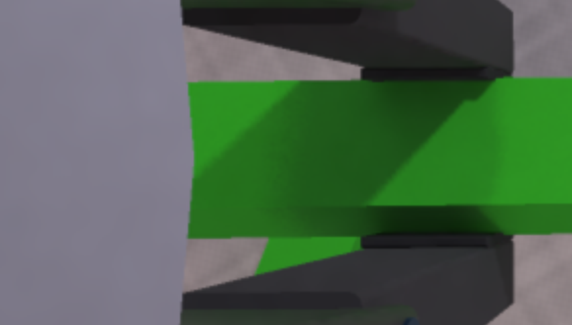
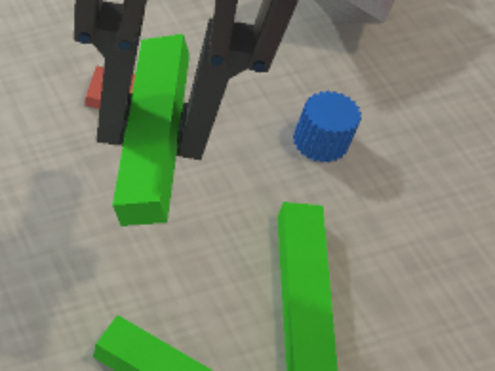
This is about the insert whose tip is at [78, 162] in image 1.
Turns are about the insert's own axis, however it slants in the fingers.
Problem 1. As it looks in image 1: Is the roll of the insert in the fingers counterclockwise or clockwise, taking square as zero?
Clockwise
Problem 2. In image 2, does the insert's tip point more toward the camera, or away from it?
Toward
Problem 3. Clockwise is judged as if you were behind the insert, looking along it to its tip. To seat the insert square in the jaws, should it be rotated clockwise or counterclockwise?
Counterclockwise
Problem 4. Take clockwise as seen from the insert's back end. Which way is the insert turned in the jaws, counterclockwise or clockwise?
Clockwise
